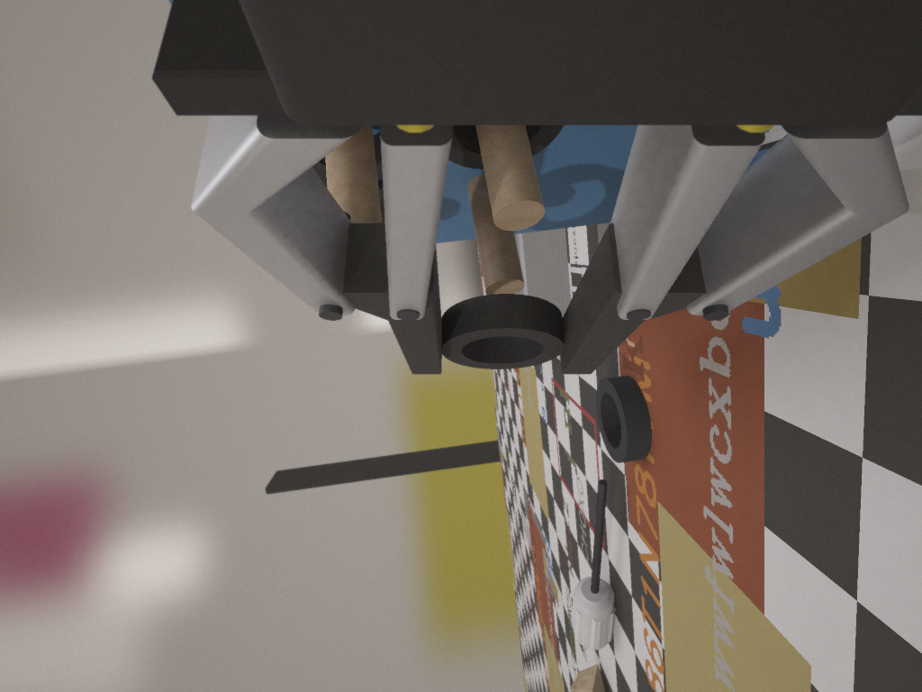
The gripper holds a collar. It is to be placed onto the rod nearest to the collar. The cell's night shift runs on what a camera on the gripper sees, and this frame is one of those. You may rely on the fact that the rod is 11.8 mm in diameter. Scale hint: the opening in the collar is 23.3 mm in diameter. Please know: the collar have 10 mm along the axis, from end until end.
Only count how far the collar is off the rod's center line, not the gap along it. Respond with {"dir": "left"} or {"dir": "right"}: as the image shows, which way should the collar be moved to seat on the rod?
{"dir": "right"}
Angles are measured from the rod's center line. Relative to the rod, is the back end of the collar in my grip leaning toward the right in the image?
No
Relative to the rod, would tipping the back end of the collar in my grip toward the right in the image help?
Yes
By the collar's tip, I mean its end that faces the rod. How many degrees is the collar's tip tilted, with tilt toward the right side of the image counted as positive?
8°
